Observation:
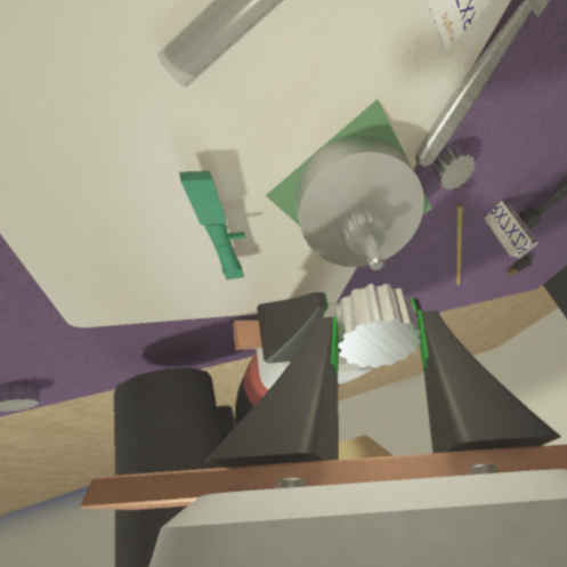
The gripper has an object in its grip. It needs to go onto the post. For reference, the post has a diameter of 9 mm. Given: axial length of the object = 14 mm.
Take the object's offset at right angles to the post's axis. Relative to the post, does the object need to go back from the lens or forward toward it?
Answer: Back from the lens, 44 mm.
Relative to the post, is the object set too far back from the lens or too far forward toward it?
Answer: Too far forward toward the lens, 44 mm.
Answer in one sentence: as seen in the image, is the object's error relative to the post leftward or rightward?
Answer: Its error is leftward.
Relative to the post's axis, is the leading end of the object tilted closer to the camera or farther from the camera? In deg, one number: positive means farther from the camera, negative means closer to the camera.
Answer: 6
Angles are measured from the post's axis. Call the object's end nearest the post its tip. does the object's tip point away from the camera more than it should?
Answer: yes
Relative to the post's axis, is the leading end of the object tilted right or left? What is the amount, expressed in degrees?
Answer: right, 6°
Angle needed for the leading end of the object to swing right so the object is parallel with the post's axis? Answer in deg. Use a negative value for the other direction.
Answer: -6
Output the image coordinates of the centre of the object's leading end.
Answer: [374, 312]
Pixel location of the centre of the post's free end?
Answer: [377, 265]
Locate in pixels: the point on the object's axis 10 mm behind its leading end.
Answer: [378, 335]
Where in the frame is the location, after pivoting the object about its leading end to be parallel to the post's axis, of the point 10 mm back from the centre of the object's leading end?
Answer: [382, 335]
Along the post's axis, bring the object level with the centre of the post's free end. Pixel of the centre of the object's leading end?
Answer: [339, 208]
